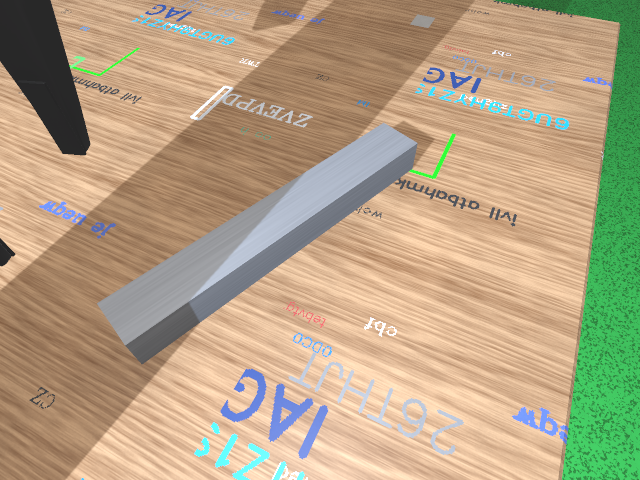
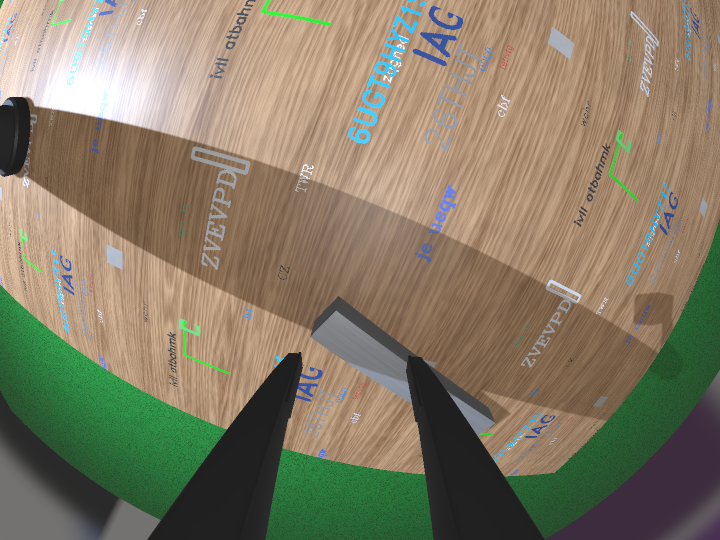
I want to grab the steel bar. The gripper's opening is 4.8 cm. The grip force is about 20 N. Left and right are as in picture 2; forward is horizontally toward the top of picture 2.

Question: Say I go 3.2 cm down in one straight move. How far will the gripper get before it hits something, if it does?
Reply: All the way
